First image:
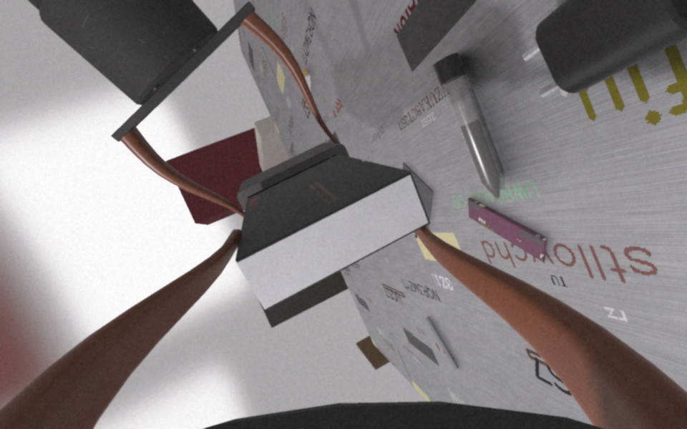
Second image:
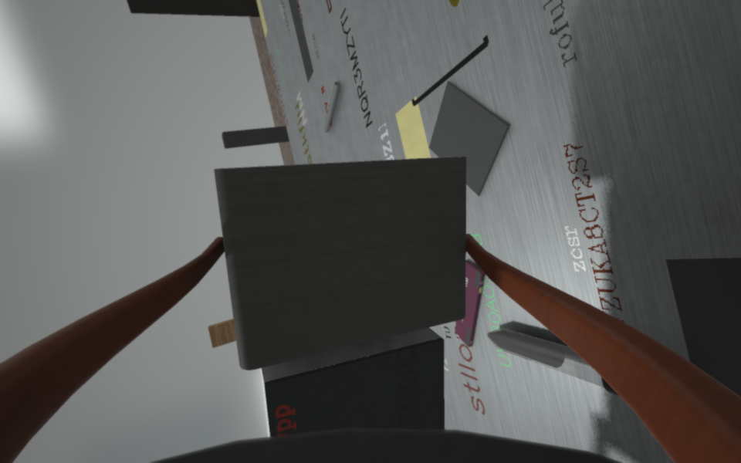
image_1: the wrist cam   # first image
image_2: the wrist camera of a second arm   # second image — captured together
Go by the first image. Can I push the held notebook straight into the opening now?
Yes. It's lined up and straight, so slide it straight in.

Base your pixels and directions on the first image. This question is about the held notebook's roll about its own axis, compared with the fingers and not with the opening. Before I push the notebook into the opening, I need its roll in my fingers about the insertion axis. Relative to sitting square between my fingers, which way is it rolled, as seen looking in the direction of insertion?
Counterclockwise

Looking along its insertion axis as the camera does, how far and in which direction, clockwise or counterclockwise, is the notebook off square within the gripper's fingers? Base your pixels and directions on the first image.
It's 21.8° counterclockwise off square in the fingers.
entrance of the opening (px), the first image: [299, 189]
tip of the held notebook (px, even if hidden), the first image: [300, 190]
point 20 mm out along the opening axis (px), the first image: [303, 193]
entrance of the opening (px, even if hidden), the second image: [351, 323]
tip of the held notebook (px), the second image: [352, 345]
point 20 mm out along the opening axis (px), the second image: [354, 368]
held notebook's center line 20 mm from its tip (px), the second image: [355, 389]
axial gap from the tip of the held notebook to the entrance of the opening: 9.3 mm
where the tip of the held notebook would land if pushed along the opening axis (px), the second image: [351, 323]
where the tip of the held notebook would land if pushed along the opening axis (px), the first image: [299, 188]

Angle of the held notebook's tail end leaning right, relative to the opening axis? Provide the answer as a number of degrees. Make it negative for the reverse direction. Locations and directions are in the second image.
-0.3
